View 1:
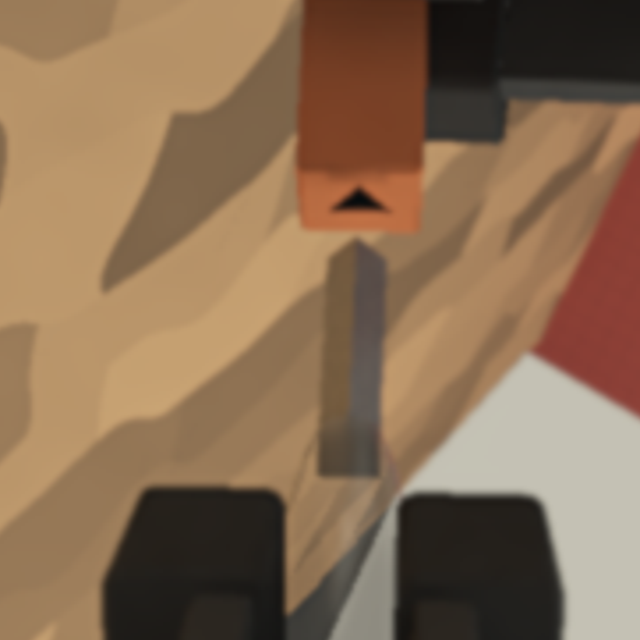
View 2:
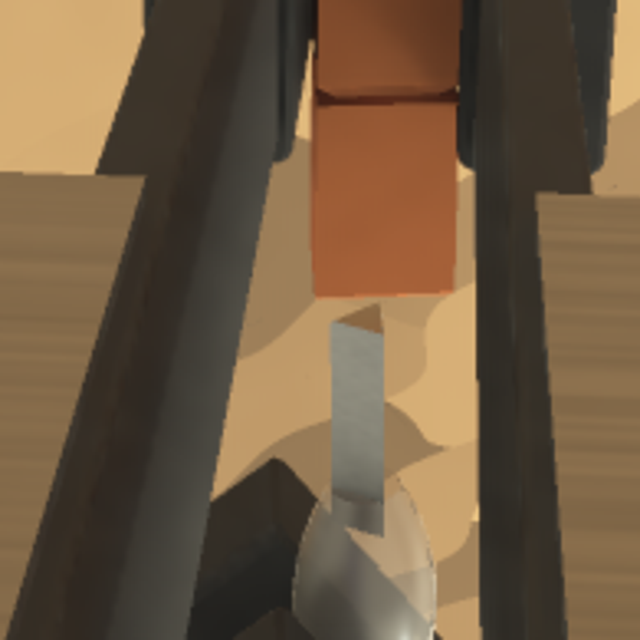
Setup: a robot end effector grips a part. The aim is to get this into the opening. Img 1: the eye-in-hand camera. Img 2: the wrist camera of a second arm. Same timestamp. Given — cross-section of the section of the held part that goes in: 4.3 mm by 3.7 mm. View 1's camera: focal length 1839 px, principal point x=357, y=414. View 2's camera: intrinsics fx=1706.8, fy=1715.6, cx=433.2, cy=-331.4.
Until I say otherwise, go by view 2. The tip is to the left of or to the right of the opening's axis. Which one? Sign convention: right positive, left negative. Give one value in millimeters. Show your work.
Tip at x=365, y=319, opening at x=379, y=265
Gap along the axis ≈ 4.2 mm
Pushed straight in, it lands at x=366, y=265
Its miss has a component of 13.5 px left
Scale that way ≈ 14.05 px/mm
Offset = 13.5 / 14.05 = 1.0 mm
=> -1.0

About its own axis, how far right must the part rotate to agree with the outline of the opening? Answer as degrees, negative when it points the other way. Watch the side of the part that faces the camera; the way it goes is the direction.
0
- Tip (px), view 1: x=356, y=250
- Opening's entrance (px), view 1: x=359, y=203
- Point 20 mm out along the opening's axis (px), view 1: x=351, y=467
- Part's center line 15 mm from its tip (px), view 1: x=348, y=453
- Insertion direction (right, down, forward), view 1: [0.03, -0.93, 0.36]
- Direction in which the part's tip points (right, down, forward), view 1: [0.04, -0.94, 0.35]
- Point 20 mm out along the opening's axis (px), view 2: x=374, y=514
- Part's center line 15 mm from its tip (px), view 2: x=365, y=503
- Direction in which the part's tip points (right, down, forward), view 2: [0.01, -0.98, -0.21]
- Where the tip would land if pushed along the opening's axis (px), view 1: x=358, y=196
